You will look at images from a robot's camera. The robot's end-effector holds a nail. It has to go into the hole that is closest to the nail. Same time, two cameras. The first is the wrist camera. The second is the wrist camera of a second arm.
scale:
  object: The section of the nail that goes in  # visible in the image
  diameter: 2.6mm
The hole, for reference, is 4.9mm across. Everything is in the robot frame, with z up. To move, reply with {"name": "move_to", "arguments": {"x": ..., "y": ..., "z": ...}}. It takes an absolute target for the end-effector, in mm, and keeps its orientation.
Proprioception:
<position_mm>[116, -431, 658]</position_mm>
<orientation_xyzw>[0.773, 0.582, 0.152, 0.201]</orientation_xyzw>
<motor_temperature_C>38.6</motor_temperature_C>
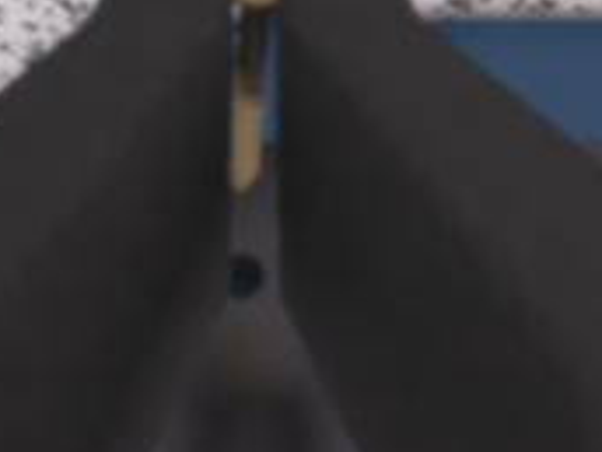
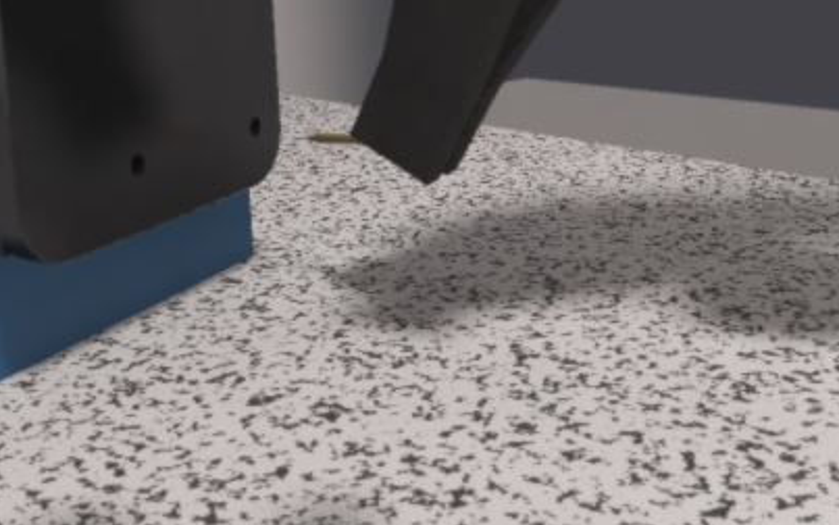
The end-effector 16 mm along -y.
{"name": "move_to", "arguments": {"x": 116, "y": -447, "z": 658}}
